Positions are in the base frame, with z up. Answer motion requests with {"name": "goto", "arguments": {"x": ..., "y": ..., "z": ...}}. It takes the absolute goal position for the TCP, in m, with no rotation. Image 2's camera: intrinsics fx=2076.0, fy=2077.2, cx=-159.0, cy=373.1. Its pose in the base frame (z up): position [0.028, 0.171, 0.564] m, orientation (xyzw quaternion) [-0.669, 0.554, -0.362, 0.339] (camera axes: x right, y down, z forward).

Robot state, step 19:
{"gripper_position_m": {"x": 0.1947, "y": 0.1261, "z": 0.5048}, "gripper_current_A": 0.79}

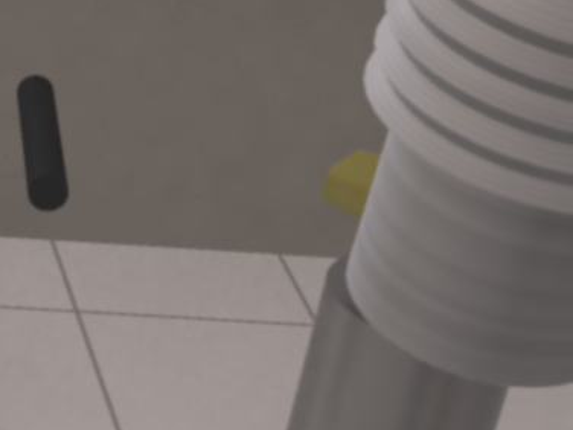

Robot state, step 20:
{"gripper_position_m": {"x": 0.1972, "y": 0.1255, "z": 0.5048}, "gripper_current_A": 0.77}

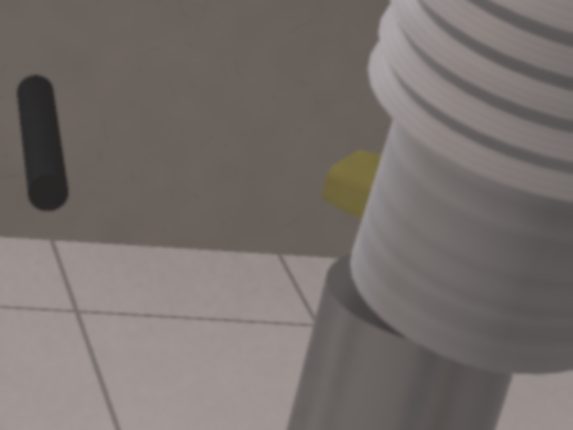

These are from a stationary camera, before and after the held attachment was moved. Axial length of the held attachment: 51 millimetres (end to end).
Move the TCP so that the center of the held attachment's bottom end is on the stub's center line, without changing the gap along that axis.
{"name": "goto", "arguments": {"x": 0.1980, "y": 0.1302, "z": 0.5048}}
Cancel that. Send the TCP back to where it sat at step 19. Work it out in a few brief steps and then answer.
Now at {"x": 0.1972, "y": 0.1255, "z": 0.5048}
Move by {"x": -0.0025, "y": 0.0006, "z": 0.0000}
x: 0.1972 - 0.0025 = 0.1947
y: 0.1255 + 0.0006 = 0.1261
z: 0.5048 + 0.0000 = 0.5048
Final answer: {"name": "goto", "arguments": {"x": 0.1947, "y": 0.1261, "z": 0.5048}}
